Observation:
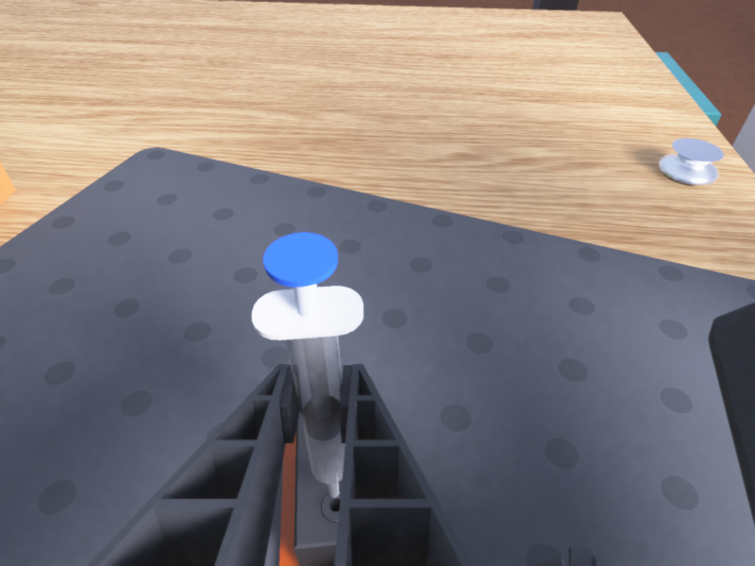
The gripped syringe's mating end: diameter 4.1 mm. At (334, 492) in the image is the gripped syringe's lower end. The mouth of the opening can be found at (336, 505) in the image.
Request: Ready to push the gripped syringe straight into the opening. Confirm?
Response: Yes. It's lined up and straight, so guide it straight in.
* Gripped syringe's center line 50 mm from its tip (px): (323, 414)
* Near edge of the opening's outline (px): (337, 511)
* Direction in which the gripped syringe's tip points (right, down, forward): [0.00, 0.71, 0.70]
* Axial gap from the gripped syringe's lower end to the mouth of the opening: 9.9 mm
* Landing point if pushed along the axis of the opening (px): (335, 505)
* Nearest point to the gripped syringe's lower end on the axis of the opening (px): (334, 493)
